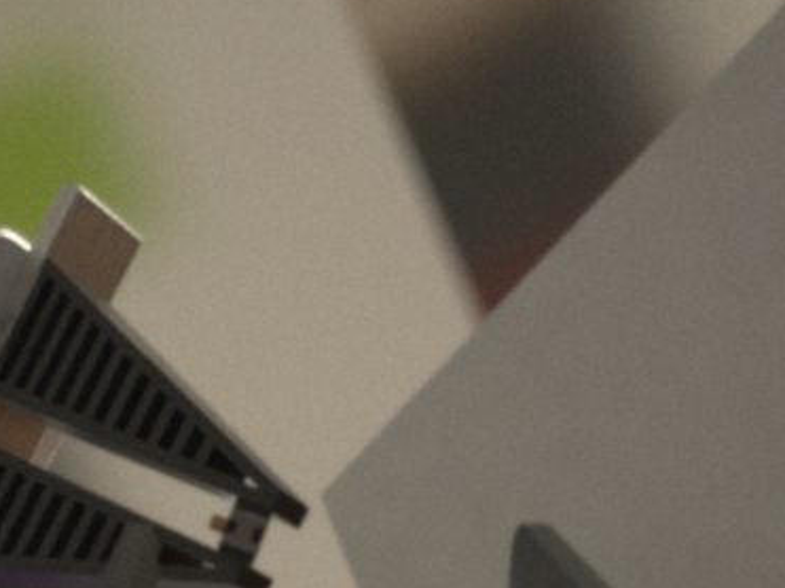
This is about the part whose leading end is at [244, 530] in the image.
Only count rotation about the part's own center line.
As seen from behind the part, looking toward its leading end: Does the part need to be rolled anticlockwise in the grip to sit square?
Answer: yes
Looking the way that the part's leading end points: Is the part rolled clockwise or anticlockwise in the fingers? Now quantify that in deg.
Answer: 5.9° clockwise
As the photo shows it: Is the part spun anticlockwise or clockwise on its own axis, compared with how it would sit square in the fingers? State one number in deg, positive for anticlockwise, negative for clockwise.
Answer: 5.9
